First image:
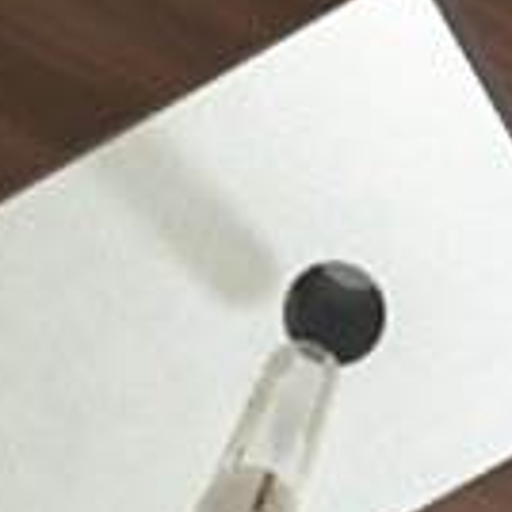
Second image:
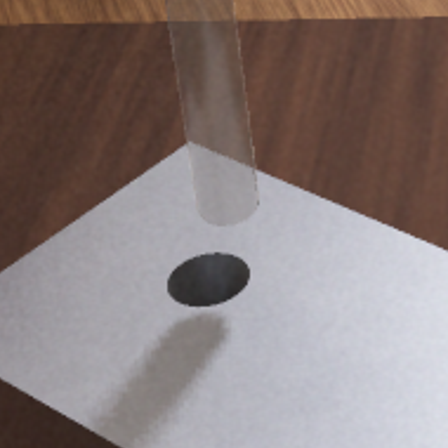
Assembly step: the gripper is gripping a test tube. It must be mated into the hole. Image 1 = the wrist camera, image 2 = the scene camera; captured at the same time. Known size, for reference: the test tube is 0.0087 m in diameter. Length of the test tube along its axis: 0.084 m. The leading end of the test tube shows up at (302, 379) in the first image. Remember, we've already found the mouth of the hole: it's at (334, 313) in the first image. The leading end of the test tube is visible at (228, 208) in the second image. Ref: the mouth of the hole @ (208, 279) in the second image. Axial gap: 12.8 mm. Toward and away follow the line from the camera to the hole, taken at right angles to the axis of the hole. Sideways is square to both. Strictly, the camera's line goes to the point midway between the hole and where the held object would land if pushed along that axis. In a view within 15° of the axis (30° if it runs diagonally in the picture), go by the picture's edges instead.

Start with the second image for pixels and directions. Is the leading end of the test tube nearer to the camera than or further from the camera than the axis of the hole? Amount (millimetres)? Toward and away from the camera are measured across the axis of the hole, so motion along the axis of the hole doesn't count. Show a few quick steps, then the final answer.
The second image: tip at (228, 208), hole at (208, 279)
The first image: tip at (302, 379), hole at (334, 313)
Let g be the gap along the axis, d the offset away from the second image's camera, and s the offset to the right in the second image
s ≈ 4.2 mm
In the second image it looks 9.0 mm out along the axis: 0.78 g + 0.62 d - 0.01 s = 9.0
In the first image it looks -0.8 mm across the axis (right is positive): 0.98 d + 0.17 s = -0.8
Solving: g = 12.8 mm, d = -1.5 mm
Final answer: Nearer, 1.5 mm

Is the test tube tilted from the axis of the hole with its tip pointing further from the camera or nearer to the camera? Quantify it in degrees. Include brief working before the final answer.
If it were straight, the test tube would be seen about 54° from end-on
It's seen about 54° from end-on
Its rear end leans 54 - 54 = 0°
Final answer: 0 degrees

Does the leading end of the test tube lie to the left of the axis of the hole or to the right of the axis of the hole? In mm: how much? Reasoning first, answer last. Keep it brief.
Tip at (228, 208), hole at (208, 279)
Gap along the axis ≈ 12.8 mm
Pushed straight in, it lands at (239, 280)
Its miss has a component of 30.0 px to the right
Scale that way ≈ 7.16 px/mm
Offset = 30.0 / 7.16 = 4.2 mm
Final answer: Right, 4.2 mm
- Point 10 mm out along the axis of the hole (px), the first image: (325, 336)
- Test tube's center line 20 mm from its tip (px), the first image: (279, 438)
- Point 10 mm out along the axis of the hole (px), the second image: (200, 223)
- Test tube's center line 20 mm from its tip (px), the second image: (211, 88)
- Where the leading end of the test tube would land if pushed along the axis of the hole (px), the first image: (314, 348)
